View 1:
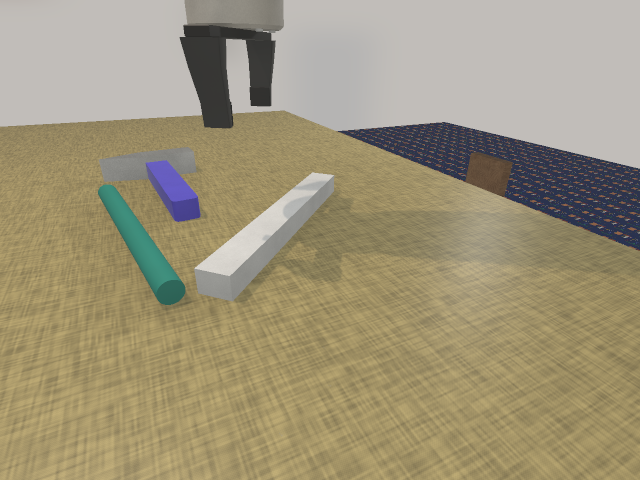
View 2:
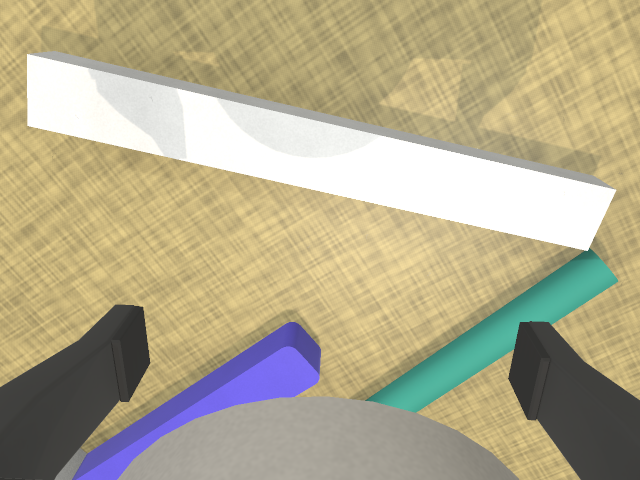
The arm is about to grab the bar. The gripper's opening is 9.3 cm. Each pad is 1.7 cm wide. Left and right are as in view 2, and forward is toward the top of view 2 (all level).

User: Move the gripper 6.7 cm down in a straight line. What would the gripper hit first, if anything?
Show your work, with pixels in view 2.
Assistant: Path of the gripper's tip: (328, 342) to (332, 239)
Height above the table: 9.8 cm to 3.1 cm
Nothing is in the way.
Answer: Nothing
